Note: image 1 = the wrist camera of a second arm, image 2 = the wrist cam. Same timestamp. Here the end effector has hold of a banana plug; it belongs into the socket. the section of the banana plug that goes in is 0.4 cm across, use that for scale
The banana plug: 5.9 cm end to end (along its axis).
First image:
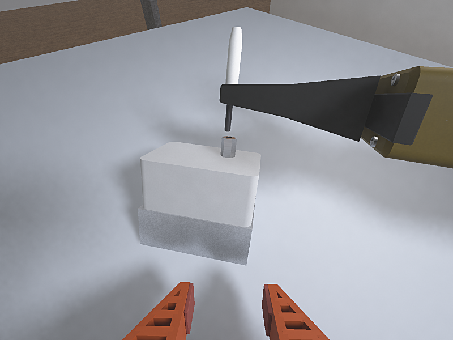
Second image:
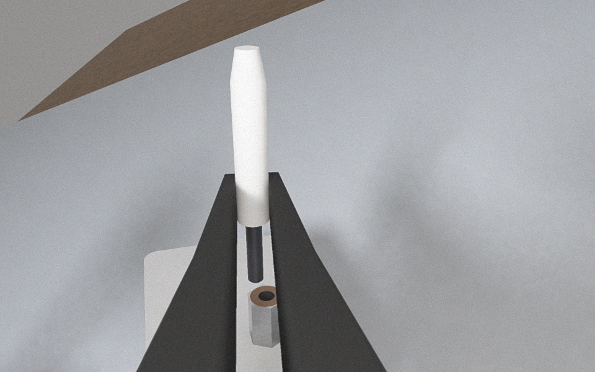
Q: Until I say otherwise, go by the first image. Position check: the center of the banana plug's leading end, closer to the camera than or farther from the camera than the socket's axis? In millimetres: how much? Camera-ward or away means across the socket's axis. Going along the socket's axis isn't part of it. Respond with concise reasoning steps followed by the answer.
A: The first image: leading end at (227, 131), socket at (229, 137)
The second image: leading end at (255, 279), socket at (266, 296)
Let g be the gap along the axis, d the offset away from the first image's camera, and s the offset to the right in the first image
s ≈ -1.8 mm
In the first image it looks 3.9 mm out along the axis: 0.98 g + 0.21 d = 3.9
In the second image it looks -2.6 mm across the axis (right is positive): 0.94 d + 0.34 s = -2.6
Solving: g = 4.4 mm, d = -2.1 mm
Final answer: closer, 2.1 mm

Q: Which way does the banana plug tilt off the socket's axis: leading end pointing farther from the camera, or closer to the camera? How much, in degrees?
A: 0°
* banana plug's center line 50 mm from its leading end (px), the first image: (235, 45)
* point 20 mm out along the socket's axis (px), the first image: (232, 107)
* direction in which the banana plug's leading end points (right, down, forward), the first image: [-0.09, 0.93, 0.37]
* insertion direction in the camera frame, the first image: [-0.09, 0.93, 0.37]
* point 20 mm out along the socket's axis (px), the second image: (264, 229)
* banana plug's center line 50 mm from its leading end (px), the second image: (248, 88)
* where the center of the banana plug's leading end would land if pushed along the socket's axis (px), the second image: (256, 294)
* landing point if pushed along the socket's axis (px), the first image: (226, 138)
